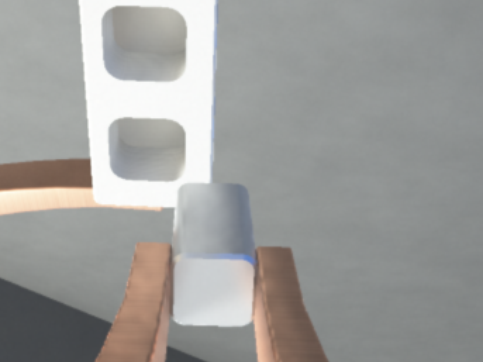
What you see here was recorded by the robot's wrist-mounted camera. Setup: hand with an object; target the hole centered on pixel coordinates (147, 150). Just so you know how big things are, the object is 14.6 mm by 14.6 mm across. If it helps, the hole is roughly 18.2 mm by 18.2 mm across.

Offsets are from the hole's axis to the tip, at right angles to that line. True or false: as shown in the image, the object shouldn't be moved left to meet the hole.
False

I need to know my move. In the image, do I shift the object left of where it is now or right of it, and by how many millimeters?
Left of it, 15.6 mm

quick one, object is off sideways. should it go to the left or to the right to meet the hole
to the left

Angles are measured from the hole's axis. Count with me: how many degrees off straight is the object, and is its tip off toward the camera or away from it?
10 degrees, away from the camera.

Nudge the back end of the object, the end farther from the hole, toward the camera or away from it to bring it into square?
Away from it

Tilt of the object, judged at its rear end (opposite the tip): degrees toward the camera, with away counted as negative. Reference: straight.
10°
